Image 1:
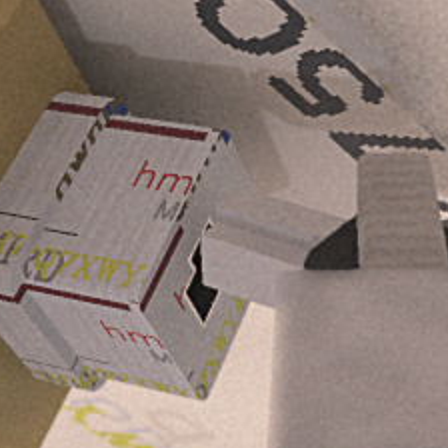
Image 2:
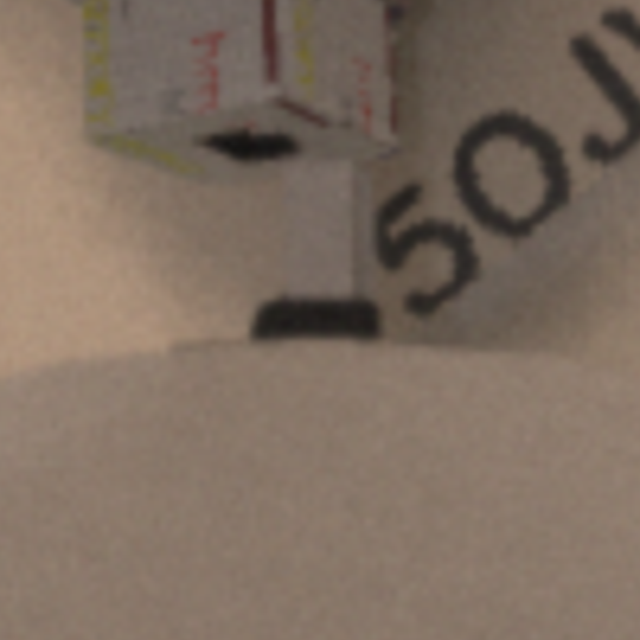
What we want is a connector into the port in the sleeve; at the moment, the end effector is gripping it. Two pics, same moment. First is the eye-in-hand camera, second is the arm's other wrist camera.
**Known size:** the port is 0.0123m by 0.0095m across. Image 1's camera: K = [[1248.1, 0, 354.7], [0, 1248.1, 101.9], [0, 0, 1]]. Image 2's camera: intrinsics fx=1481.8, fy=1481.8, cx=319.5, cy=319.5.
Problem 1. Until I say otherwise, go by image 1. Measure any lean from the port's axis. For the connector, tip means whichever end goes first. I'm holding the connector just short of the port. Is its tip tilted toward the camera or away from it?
Away from the camera.
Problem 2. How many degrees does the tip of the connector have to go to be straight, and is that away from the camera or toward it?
6°, toward the camera
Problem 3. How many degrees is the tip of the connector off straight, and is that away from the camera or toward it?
6°, away from the camera
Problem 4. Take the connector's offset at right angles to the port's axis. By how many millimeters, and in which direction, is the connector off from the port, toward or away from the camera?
7.6 mm toward the camera
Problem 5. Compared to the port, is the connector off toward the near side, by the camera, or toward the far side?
Toward the near side, 7.6 mm.
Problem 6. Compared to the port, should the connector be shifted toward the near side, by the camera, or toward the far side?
Toward the far side, 7.6 mm.
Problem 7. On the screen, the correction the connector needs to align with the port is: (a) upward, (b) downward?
(b) downward
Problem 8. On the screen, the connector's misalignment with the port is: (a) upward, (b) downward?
(a) upward
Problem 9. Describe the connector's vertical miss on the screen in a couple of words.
Too far up
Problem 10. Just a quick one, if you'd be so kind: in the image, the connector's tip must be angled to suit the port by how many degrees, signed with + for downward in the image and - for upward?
+7°
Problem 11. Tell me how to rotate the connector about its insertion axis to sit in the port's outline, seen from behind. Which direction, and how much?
Counterclockwise, 28 degrees
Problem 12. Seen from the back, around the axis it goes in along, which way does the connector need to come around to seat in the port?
Counterclockwise
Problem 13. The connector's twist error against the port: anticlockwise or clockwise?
The twist error is clockwise.
